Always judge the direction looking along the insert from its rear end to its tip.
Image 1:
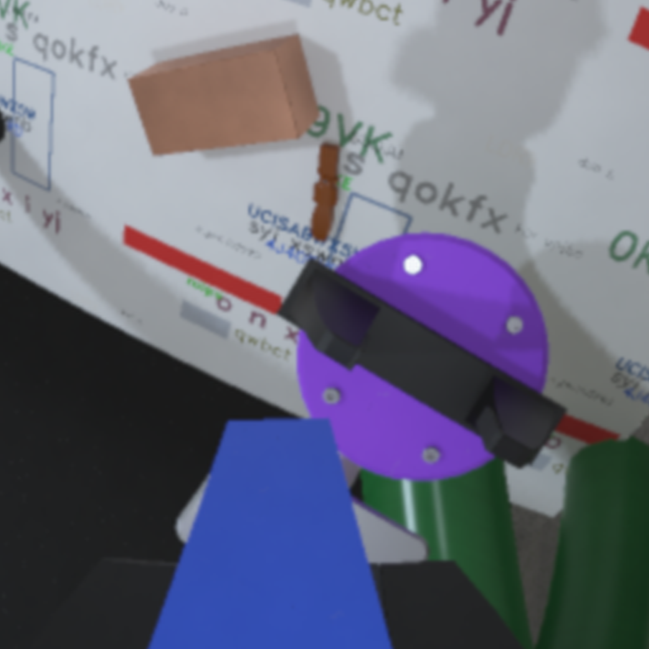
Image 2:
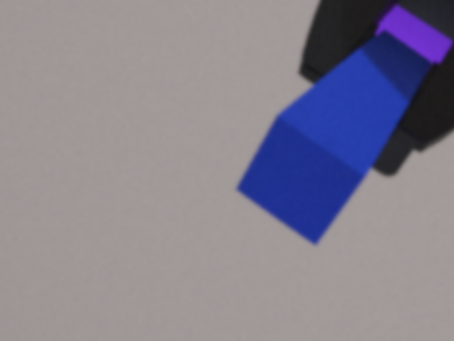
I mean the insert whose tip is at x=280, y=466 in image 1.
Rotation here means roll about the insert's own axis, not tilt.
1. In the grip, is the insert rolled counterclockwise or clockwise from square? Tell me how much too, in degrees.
2° counterclockwise
